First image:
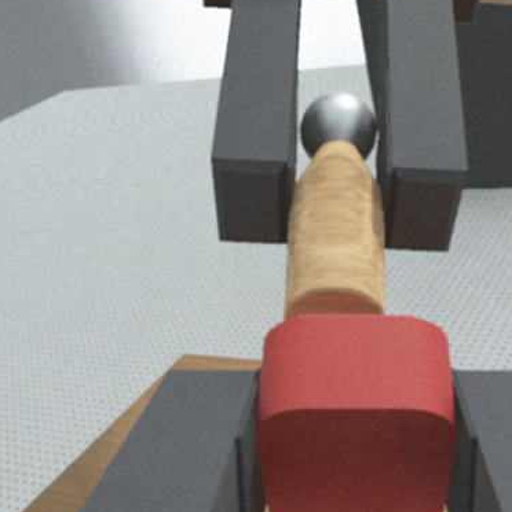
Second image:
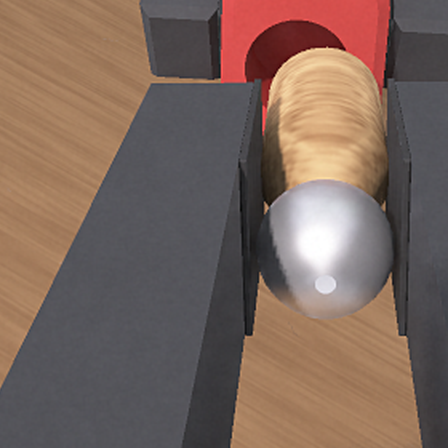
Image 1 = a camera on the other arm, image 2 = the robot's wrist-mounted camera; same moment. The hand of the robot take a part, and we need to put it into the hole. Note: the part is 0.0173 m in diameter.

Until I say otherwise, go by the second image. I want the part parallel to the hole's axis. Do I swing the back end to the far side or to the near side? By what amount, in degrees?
far side, 3 degrees
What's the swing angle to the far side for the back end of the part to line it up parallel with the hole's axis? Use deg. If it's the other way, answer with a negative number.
3
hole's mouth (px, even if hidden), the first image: [361, 379]
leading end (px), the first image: [334, 321]
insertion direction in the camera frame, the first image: [0.00, 0.80, -0.60]
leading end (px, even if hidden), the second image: [324, 99]
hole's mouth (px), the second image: [297, 69]
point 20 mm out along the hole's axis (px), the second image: [294, 120]
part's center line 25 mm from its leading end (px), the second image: [324, 165]
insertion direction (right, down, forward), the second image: [0.03, -0.40, 0.92]
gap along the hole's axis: 12.1 mm
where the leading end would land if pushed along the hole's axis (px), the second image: [324, 69]
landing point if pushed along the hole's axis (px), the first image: [333, 378]
